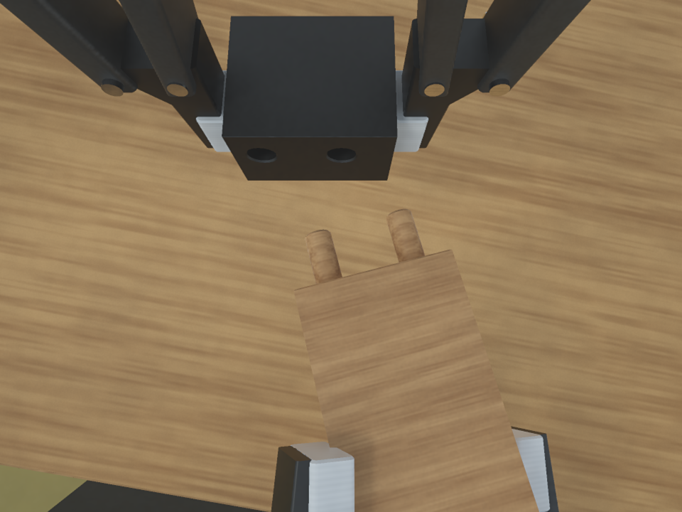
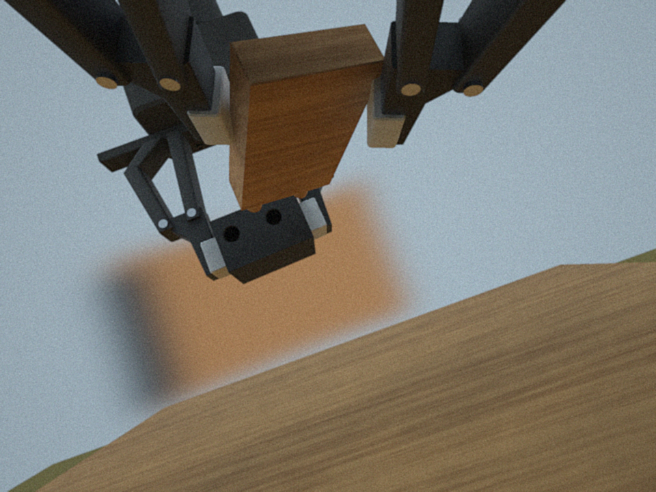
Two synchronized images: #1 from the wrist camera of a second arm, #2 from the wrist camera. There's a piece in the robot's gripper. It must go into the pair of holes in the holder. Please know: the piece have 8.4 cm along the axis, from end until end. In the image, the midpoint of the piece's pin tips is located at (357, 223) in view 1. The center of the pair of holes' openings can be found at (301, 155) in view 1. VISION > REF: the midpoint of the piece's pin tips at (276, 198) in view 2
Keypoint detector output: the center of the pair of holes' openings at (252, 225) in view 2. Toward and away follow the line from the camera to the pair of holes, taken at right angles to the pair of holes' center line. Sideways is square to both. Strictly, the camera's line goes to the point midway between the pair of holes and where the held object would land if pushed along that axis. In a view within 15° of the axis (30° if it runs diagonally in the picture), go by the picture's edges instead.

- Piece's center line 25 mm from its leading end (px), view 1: (383, 315)
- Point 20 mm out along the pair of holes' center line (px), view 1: (299, 225)
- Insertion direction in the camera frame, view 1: [0.00, -0.97, 0.23]
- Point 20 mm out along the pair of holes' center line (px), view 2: (244, 211)
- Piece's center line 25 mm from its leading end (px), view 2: (284, 169)
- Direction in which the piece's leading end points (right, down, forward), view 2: [-0.24, 0.36, 0.90]
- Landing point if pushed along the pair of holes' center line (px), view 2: (281, 213)
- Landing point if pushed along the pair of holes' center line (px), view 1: (357, 155)

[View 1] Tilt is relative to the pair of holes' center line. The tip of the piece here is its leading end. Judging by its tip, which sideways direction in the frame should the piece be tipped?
Right

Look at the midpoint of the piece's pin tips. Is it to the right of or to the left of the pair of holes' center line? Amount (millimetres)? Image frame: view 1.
15.3 mm right

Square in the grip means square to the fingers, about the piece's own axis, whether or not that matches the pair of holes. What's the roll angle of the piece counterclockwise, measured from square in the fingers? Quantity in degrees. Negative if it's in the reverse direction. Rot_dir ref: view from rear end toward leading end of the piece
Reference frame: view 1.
26

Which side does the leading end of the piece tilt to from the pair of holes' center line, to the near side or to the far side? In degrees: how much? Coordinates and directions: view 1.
2 deg to the far side

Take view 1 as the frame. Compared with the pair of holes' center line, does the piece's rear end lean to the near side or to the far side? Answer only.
Near side

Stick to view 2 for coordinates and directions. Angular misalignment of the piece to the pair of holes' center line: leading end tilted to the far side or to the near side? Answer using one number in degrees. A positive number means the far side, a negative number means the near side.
-1
